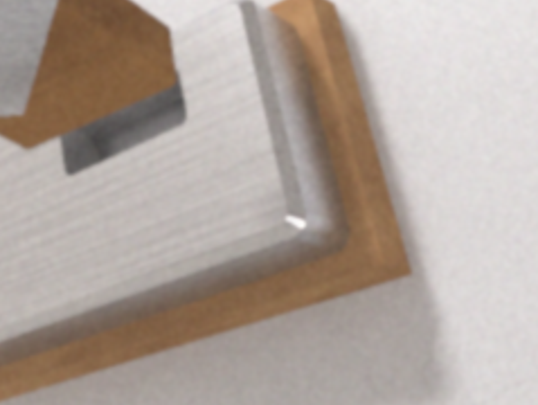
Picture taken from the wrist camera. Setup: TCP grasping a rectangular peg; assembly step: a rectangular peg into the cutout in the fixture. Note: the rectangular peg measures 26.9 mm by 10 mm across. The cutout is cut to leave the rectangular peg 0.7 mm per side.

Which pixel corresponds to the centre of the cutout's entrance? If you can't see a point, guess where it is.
(119,123)

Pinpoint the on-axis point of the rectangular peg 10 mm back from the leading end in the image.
(53,64)

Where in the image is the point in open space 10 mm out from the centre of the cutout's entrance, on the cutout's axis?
(83,108)

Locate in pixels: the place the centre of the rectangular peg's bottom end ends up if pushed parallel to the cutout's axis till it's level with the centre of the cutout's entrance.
(237,151)

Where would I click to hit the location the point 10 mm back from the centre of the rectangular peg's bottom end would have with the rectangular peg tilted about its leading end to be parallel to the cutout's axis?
(50,71)

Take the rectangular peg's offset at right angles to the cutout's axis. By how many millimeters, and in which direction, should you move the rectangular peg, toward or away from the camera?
25.9 mm away from the camera

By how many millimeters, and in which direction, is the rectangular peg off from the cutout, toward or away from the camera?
25.9 mm toward the camera

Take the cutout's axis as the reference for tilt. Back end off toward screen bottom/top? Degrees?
Toward screen top, 6°

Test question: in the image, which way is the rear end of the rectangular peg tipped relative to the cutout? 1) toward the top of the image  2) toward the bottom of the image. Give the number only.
1

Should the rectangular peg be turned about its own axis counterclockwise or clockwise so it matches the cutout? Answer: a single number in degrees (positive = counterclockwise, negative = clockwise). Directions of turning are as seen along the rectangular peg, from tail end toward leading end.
0
